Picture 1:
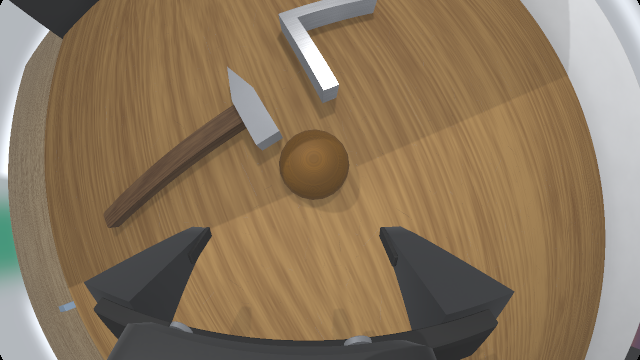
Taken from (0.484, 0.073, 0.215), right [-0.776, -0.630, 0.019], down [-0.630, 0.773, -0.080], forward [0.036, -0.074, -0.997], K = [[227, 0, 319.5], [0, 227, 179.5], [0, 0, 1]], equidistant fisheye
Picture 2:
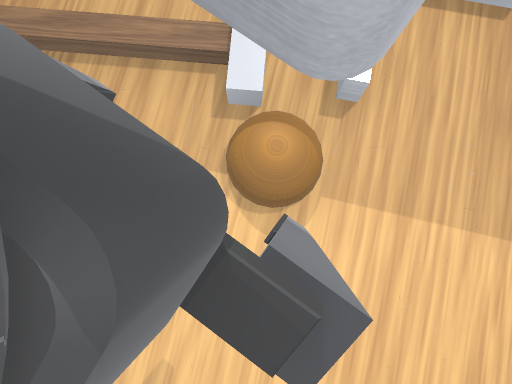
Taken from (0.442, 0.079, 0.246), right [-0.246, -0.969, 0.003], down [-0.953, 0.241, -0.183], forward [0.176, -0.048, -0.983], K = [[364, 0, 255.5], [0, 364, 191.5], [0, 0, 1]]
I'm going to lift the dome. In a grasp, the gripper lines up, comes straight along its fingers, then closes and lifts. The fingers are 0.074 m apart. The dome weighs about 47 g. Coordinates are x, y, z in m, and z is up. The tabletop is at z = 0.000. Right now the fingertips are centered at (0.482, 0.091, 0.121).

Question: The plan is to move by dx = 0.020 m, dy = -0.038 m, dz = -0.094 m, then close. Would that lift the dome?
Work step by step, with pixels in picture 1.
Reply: Open fingertips: (270, 166) and (357, 165)
Their height above the table: 0.028 m
Way in: clear.
The fingers overlap it by 0.006 m from their tips.
They meet a corner or a slope.
That's too steep for friction to hold.
Answer: No

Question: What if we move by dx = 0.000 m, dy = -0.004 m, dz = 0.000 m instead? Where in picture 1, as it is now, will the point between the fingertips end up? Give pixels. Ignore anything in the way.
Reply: (298, 226)

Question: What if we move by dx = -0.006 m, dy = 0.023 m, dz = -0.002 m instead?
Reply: (270, 279)

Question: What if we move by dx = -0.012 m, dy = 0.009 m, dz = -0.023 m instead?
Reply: (303, 253)

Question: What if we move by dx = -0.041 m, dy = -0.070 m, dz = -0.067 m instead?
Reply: (404, 180)

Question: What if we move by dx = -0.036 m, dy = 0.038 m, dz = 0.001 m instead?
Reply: (303, 341)

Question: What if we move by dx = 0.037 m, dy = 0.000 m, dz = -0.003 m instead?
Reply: (230, 178)

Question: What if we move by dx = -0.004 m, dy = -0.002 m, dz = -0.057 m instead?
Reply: (307, 222)

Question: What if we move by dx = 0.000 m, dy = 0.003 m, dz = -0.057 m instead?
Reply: (298, 224)
